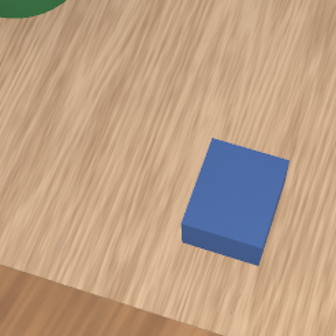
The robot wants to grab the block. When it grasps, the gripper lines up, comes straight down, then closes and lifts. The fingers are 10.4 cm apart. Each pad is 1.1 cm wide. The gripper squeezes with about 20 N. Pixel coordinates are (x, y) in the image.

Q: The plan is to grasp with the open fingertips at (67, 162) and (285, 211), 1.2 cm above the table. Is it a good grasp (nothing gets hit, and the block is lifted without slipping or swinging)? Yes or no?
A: Yes
